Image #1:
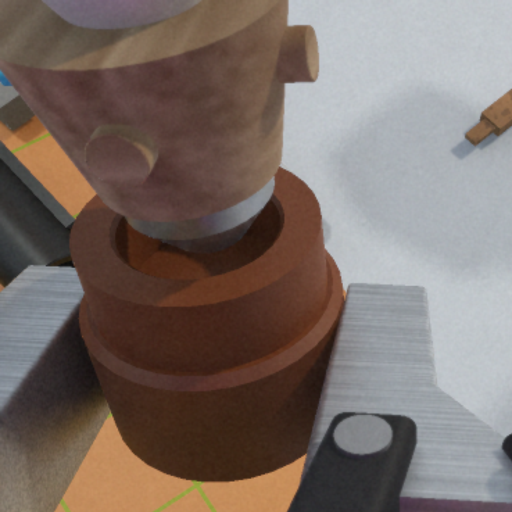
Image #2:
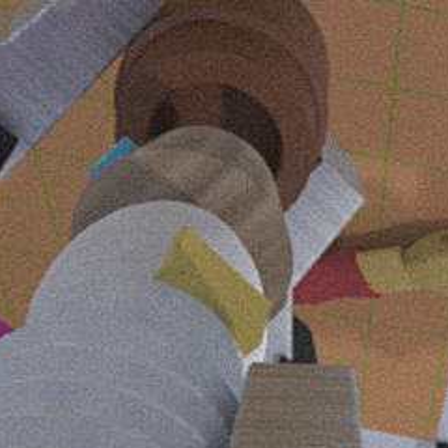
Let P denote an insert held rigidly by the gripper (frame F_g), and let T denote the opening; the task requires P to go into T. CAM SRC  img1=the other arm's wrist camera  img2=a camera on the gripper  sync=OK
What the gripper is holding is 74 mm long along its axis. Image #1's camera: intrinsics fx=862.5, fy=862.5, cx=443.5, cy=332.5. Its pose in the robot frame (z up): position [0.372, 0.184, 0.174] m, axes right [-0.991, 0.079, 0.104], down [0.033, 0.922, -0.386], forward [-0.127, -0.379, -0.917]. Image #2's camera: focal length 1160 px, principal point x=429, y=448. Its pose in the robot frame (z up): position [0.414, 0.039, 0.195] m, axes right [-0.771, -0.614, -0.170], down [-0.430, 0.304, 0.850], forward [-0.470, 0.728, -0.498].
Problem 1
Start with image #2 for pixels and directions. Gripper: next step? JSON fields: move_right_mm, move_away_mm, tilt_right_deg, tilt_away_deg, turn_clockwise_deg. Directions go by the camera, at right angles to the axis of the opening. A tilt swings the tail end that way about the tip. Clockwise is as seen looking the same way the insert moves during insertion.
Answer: {"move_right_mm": -0.6, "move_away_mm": -2.3, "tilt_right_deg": 4, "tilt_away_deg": 3, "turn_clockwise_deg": 0}
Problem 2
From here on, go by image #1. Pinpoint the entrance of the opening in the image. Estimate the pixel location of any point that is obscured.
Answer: x=198, y=223
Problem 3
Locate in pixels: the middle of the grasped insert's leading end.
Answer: x=211, y=231
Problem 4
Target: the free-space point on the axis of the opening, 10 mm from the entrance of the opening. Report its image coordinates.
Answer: x=177, y=129
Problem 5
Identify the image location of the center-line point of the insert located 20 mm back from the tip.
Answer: x=144, y=20
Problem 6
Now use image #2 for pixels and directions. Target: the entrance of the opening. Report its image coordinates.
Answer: x=215, y=147
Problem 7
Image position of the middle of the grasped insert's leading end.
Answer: x=216, y=167
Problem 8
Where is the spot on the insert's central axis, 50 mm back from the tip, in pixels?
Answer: x=120, y=411
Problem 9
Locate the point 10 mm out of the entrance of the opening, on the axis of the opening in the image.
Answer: x=206, y=188
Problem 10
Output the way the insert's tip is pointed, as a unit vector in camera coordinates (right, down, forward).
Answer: [0.01, -0.60, 0.80]
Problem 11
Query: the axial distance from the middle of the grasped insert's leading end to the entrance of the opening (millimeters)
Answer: 0.4 mm
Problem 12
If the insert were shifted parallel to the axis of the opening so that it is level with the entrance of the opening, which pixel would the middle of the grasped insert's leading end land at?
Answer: x=216, y=166
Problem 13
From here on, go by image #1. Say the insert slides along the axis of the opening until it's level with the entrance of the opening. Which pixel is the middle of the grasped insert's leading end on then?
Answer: x=212, y=234
